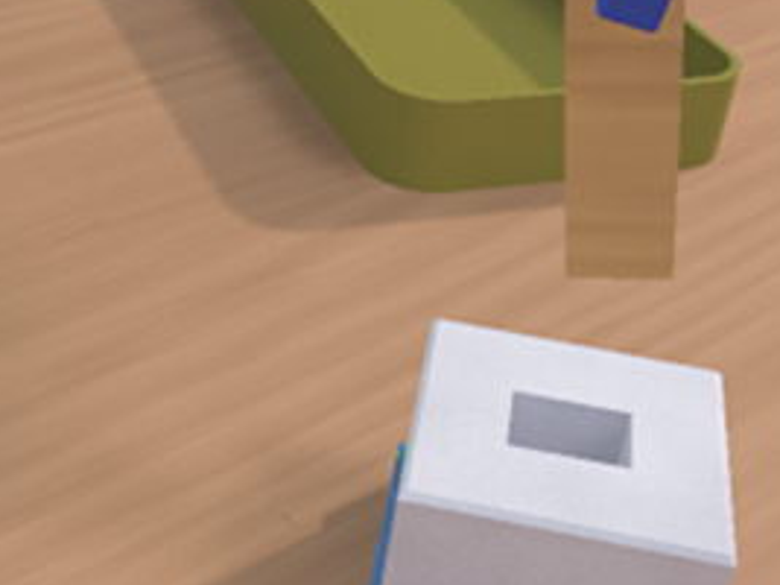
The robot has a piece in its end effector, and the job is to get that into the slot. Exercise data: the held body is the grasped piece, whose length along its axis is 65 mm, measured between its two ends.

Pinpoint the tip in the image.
(619, 260)
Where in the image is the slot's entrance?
(570, 428)
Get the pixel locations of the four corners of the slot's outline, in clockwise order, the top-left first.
(512, 389), (632, 413), (632, 469), (506, 444)
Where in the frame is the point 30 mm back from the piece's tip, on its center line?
(623, 71)
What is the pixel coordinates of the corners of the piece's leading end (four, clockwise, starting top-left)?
(568, 241), (672, 243), (673, 280), (565, 278)
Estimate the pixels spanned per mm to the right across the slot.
6.3
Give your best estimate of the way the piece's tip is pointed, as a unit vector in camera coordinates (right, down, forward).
[0.10, 0.85, 0.52]
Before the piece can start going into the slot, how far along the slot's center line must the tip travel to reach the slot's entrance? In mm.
38 mm
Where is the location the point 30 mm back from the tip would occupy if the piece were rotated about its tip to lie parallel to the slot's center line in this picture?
(667, 72)
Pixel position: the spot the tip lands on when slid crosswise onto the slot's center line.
(620, 231)
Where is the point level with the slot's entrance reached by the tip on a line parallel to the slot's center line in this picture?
(568, 460)
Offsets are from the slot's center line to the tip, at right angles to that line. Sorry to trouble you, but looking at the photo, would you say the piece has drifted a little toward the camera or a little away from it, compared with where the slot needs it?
toward
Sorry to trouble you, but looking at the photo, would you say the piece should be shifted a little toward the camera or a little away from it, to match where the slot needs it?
away
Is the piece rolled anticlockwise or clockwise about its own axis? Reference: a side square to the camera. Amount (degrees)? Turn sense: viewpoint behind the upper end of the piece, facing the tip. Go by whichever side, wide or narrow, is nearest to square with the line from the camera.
0.0°
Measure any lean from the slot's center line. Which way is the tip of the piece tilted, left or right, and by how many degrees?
Right, 11.0 degrees
